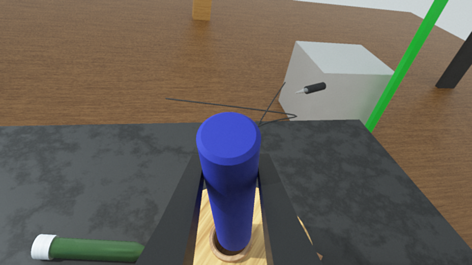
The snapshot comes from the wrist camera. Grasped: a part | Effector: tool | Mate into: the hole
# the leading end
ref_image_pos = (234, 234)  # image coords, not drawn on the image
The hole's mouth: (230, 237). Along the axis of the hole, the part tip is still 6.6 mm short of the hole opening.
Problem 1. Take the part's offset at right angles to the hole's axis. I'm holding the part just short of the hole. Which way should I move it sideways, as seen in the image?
Left.
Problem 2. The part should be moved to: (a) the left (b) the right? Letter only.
a
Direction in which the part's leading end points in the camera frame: [0.01, 0.58, 0.81]
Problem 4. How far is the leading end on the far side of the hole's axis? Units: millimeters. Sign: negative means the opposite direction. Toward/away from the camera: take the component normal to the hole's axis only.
0
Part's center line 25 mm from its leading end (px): (233, 220)
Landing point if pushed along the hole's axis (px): (234, 236)
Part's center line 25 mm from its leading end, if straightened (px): (233, 220)
